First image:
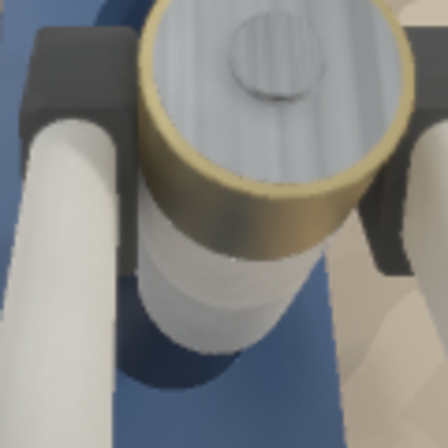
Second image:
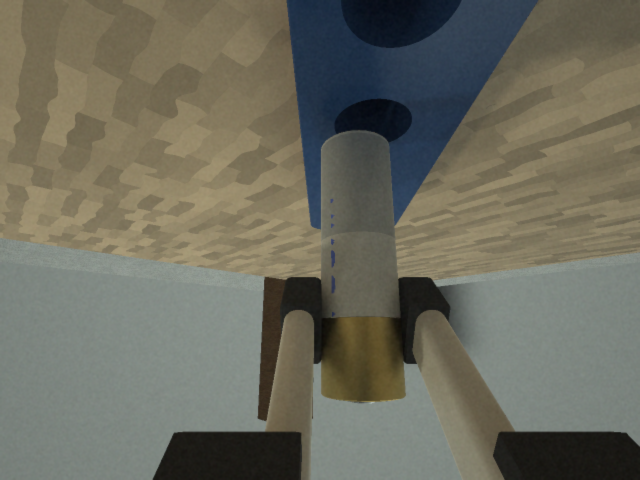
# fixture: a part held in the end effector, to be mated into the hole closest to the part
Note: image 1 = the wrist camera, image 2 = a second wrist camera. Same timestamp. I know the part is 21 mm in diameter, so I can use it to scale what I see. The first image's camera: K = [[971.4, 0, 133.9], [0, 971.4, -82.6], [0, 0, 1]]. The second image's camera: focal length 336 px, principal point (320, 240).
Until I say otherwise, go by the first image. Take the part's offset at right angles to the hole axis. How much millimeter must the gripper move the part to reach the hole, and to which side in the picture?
5.5 mm to the left

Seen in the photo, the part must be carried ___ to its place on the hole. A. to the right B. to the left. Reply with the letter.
B

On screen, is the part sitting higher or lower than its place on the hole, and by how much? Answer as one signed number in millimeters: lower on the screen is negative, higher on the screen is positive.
+2.1 mm
